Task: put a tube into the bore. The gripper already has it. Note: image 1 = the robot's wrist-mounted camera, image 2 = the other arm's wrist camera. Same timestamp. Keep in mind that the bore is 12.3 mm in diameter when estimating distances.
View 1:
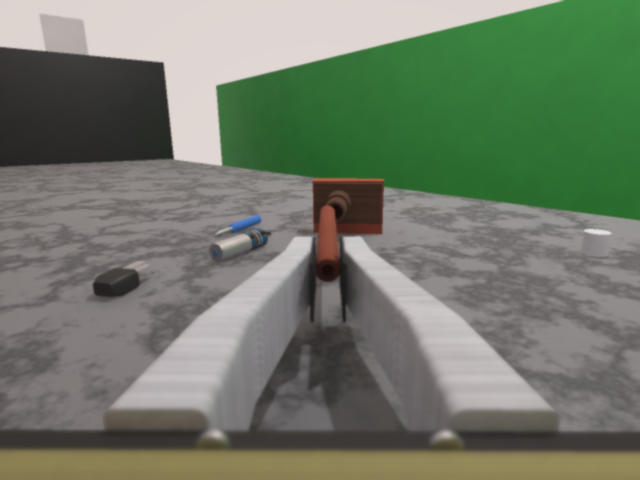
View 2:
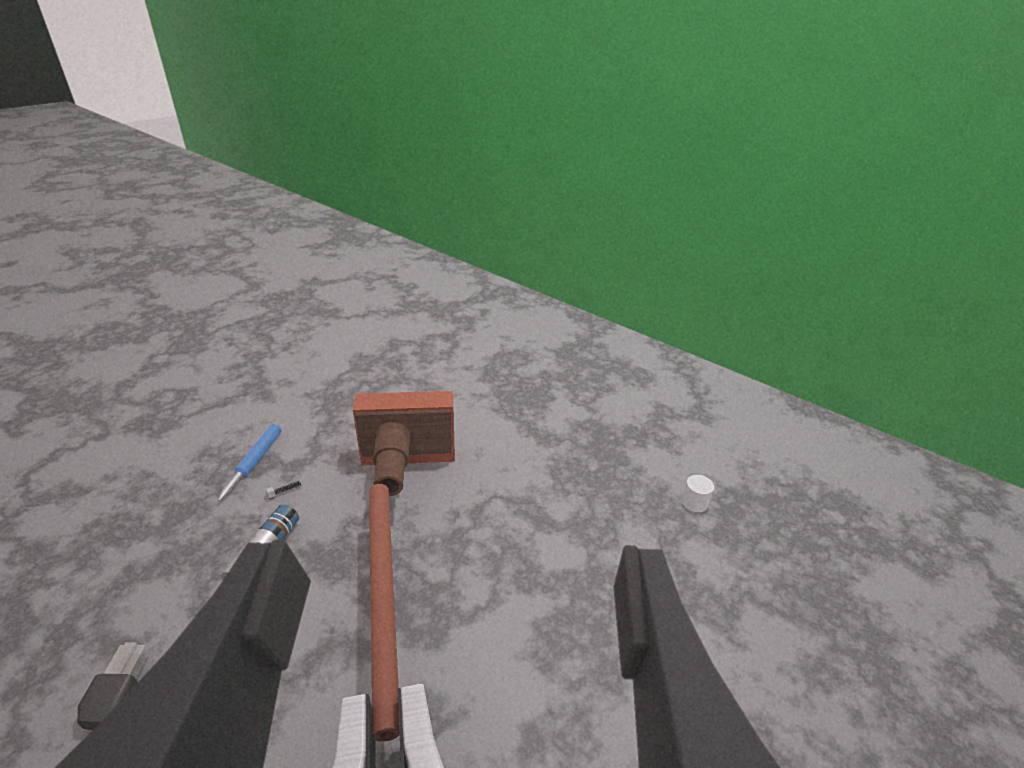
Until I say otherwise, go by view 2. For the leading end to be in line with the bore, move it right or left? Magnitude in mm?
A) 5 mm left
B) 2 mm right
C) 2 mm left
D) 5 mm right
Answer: D

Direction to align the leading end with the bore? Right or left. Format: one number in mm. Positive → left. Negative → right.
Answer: -5

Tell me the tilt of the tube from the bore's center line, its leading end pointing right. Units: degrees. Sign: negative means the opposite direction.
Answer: -6

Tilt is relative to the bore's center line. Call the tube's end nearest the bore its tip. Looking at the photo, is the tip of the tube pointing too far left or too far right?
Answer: It's pointing too far left.
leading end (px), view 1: (327, 212)
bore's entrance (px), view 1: (334, 212)
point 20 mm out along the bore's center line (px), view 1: (332, 217)
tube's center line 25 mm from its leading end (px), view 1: (327, 219)
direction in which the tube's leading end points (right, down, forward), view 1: [0.02, -0.26, 0.97]
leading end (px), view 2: (378, 490)
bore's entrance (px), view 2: (388, 486)
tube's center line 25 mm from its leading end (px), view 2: (379, 524)
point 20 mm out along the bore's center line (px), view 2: (385, 513)
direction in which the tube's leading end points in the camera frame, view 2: [-0.20, -0.58, 0.79]
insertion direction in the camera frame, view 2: [-0.10, -0.59, 0.80]
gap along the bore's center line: 3 mm
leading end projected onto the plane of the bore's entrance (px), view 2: (379, 486)
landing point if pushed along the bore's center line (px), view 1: (327, 211)
